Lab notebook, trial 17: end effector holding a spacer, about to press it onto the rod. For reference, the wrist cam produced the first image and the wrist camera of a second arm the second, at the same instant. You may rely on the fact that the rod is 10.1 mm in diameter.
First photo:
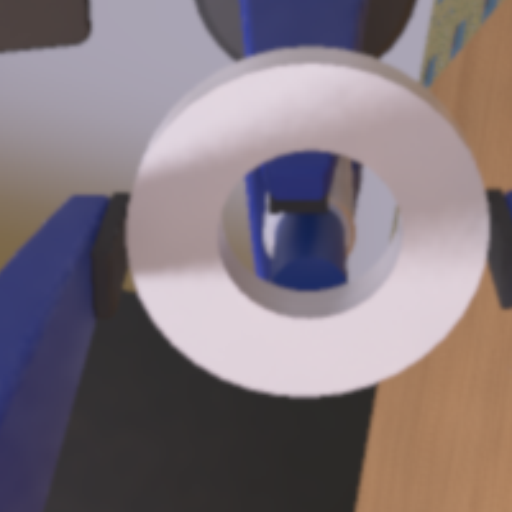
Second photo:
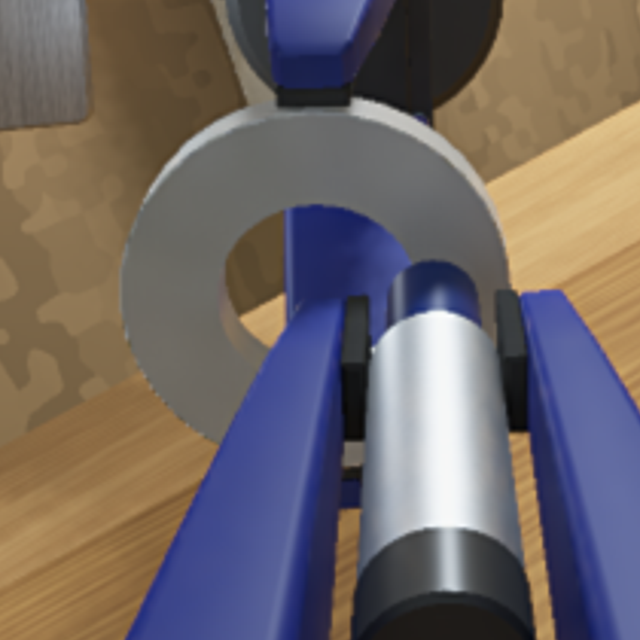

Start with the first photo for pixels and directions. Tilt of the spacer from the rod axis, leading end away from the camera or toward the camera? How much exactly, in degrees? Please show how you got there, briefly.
If it were straight, the spacer would be seen about 23° from end-on
It's seen about 23° from end-on
Its rear end leans 23 - 23 = 0°
Final answer: 0°
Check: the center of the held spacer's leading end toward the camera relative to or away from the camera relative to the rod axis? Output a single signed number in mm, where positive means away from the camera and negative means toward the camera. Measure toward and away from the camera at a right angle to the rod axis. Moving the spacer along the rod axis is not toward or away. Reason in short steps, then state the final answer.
The first photo: leading end at [310, 211], rod at [309, 292]
The second photo: leading end at [318, 298], rod at [432, 302]
Let g be the gap along the axis, d the offset away from the first photo's camera, and s the offset to the right in the first photo
s ≈ 0.1 mm
In the first photo it looks -9.9 mm out along the axis: 0.45 g + 0.89 d = -9.9
In the second photo it looks -12.5 mm across the axis (right is positive): 1.0 d = -12.5
Solving: g = 2.7 mm, d = -12.5 mm
Final answer: -12.5
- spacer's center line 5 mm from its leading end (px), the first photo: [310, 228]
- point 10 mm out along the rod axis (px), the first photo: [308, 330]
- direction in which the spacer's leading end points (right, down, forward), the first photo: [-0.12, -0.28, 0.95]
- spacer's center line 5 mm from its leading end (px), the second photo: [321, 281]
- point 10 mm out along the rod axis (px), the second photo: [431, 269]
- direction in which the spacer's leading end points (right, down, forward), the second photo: [0.13, 0.29, -0.95]
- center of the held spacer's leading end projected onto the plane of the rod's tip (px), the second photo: [317, 308]
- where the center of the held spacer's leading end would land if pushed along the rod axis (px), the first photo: [310, 202]
